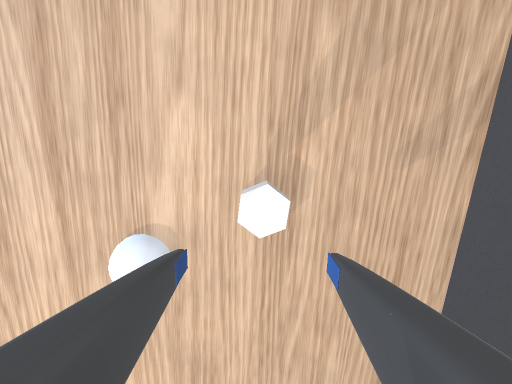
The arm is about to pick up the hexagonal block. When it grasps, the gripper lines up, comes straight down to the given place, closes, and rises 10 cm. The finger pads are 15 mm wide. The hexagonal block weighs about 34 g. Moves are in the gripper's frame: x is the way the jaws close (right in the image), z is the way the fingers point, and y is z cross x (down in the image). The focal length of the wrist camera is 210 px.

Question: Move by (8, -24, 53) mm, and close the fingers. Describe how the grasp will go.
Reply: It's held firmly, and lifts cleanly.

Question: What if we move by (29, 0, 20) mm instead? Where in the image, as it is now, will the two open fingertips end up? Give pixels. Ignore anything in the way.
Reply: (232, 247) and (356, 250)

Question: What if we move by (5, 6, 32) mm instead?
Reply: (205, 246) and (320, 249)

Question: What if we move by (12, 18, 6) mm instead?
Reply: (207, 277) and (338, 280)

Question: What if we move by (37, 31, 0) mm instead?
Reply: (239, 298) and (374, 301)

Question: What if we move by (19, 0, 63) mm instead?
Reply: (227, 227) and (326, 230)

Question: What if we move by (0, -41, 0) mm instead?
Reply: (184, 203) and (332, 206)

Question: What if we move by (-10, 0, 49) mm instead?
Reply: (194, 232) and (300, 234)

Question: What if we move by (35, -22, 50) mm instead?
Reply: (242, 210) and (350, 212)
